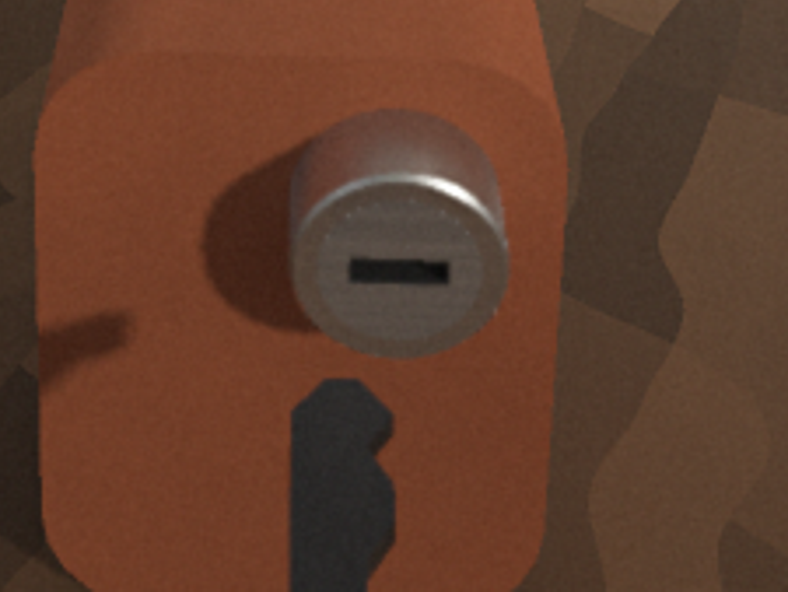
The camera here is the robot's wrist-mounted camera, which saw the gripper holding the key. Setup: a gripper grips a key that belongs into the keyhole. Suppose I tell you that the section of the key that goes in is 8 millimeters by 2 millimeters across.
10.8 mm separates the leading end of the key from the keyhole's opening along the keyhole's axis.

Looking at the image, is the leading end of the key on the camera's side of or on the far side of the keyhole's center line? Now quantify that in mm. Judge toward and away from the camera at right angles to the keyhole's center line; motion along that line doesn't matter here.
0 mm
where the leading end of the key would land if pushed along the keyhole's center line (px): (338, 276)
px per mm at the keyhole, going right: 11.9
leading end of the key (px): (341, 388)
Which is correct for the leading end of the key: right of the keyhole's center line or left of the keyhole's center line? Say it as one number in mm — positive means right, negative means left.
-5
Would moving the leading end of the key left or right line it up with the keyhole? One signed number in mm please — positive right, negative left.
5
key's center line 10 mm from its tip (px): (345, 511)
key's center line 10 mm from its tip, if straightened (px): (345, 511)
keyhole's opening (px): (399, 271)
